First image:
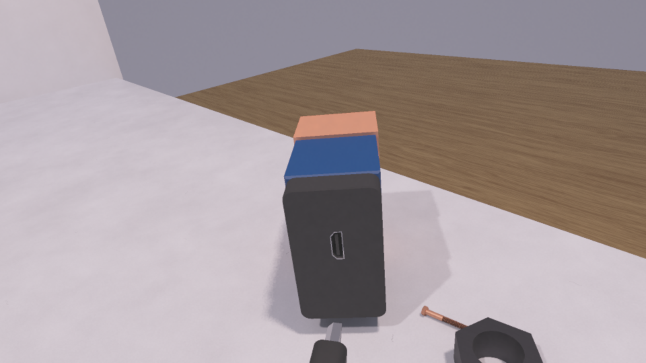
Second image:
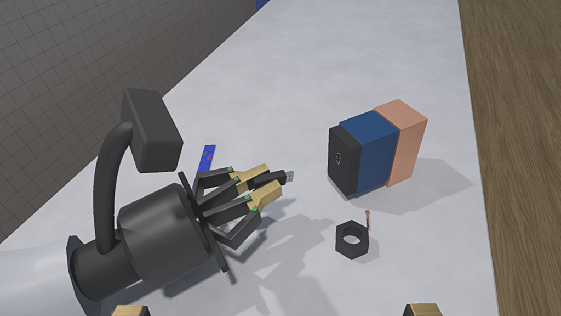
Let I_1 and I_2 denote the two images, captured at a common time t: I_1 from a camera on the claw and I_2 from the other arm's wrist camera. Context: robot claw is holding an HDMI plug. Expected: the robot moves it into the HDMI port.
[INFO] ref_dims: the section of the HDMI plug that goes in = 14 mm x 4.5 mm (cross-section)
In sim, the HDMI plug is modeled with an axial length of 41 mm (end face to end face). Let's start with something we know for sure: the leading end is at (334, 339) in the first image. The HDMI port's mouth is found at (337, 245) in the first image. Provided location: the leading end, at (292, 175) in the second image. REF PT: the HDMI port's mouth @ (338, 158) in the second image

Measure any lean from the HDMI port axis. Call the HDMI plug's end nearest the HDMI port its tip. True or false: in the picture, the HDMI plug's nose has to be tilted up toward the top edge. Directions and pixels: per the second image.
True
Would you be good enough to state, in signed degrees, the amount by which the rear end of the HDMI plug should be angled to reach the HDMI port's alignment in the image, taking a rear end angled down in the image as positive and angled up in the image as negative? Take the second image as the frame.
+8°
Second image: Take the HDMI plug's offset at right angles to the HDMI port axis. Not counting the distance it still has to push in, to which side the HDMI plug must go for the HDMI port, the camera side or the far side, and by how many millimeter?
To the far side, 3.6 mm.
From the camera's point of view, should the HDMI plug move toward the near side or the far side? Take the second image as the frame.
Toward the far side.
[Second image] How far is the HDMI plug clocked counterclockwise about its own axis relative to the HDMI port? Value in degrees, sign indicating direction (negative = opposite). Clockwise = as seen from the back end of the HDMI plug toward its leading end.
-6
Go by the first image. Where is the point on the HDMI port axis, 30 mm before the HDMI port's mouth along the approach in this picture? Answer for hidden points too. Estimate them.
(334, 292)
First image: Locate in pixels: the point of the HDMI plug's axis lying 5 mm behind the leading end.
(332, 350)
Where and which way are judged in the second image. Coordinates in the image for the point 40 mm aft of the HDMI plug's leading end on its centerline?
(255, 184)
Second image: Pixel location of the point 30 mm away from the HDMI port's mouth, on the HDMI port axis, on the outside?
(314, 168)
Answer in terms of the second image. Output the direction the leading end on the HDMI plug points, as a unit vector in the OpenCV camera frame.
[0.94, -0.21, 0.27]
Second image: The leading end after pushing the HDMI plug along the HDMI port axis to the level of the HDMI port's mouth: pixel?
(339, 156)
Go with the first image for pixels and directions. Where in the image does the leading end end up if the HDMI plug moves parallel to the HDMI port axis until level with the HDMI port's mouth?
(339, 238)
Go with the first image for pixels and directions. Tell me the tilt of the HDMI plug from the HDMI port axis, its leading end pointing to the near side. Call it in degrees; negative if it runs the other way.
-5
